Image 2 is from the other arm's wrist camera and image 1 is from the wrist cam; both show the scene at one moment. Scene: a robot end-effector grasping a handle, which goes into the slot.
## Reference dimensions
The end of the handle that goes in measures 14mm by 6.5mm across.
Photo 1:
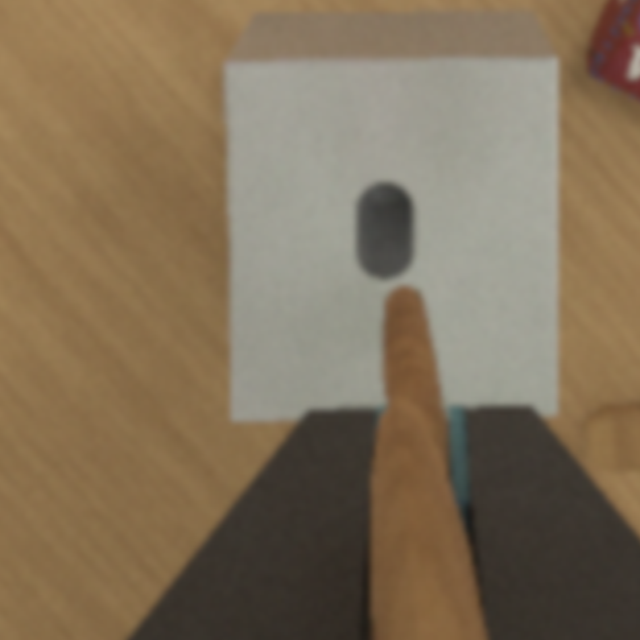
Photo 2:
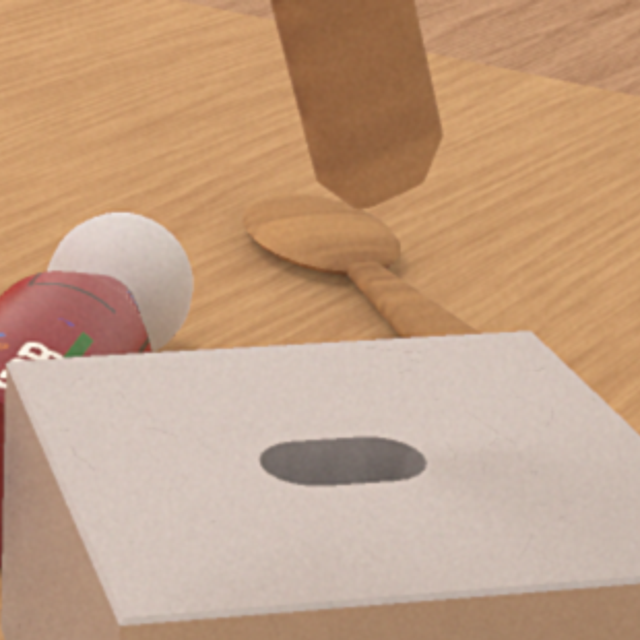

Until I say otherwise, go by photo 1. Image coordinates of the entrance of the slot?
(384, 230)

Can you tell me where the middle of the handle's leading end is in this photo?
(408, 329)

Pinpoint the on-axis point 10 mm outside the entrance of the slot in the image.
(383, 255)

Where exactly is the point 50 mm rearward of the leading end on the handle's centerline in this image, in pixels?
(414, 402)

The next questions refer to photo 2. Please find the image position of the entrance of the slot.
(343, 460)

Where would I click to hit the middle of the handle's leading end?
(387, 191)

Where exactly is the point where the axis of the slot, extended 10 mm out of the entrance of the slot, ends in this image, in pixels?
(352, 376)

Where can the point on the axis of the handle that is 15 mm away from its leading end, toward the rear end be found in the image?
(355, 55)

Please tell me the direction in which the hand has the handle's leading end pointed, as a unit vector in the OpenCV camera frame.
[0.32, 0.80, 0.51]

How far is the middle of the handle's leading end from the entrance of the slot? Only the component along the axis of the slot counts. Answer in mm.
28.8 mm

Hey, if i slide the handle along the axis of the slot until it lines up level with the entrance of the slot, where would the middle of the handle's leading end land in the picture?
(357, 441)

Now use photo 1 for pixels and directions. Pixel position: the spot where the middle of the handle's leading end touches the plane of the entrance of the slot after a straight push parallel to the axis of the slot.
(408, 247)

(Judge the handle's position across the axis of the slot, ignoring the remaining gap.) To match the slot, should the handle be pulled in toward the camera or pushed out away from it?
Pulled in

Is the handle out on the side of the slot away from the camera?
Yes

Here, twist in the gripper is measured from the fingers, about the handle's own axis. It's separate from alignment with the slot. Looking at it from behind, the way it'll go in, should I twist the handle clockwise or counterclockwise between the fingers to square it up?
clockwise

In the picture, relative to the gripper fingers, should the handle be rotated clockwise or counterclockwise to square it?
It should be rotated clockwise.

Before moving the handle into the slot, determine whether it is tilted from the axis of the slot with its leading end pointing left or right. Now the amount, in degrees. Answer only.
left, 0.3 deg

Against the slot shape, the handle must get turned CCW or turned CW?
CW

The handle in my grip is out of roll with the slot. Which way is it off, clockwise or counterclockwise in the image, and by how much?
Counterclockwise, by 9.1°.

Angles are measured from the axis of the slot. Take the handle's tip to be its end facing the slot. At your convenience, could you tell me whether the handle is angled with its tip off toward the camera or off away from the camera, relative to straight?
Away

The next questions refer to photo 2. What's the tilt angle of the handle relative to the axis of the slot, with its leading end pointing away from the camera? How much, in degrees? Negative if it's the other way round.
6.6
